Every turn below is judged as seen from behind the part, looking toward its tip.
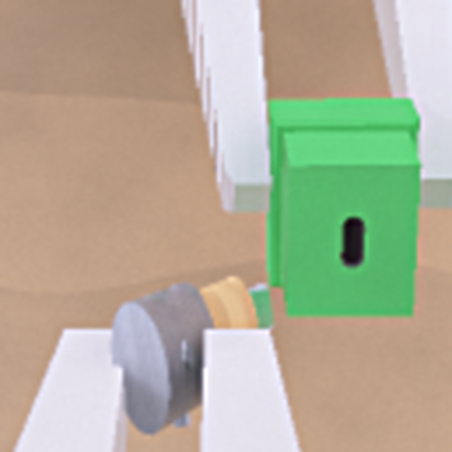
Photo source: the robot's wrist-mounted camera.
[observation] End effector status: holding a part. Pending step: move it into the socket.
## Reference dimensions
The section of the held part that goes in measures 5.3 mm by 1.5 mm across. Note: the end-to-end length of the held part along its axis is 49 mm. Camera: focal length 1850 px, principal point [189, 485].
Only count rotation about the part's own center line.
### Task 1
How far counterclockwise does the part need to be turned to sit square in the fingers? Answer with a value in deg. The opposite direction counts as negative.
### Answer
-10
